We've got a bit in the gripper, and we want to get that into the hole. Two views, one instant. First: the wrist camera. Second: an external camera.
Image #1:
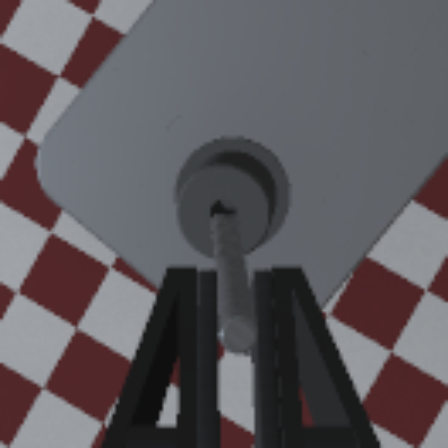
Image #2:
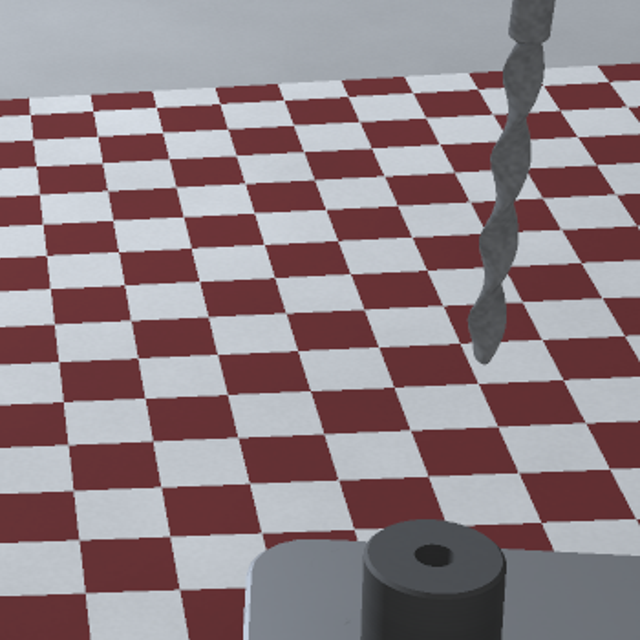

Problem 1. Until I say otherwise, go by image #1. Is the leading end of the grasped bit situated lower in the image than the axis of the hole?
No

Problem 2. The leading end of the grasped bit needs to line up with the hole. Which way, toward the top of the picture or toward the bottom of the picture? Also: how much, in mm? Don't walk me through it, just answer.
2.6 mm down

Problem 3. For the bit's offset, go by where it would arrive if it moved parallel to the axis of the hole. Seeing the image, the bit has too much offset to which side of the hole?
The right

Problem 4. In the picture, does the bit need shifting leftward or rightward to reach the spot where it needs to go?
It needs shifting leftward.

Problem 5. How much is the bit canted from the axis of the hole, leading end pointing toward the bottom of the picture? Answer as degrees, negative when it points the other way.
0

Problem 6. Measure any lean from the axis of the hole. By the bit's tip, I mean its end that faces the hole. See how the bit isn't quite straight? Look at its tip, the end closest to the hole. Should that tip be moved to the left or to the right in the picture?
Right

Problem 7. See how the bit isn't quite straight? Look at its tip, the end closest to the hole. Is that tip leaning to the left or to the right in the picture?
Left
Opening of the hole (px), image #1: (223, 212)
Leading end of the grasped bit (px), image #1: (225, 222)
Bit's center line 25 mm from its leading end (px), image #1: (229, 258)
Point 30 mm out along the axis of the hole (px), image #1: (204, 251)
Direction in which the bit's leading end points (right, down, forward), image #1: [0.00, 0.01, 1.00]
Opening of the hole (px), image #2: (434, 555)
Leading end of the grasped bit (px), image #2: (481, 354)
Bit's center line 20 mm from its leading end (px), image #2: (508, 174)
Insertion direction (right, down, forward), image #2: [0.09, 0.90, 0.43]
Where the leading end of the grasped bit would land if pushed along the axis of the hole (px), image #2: (469, 557)
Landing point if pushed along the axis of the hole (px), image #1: (238, 194)
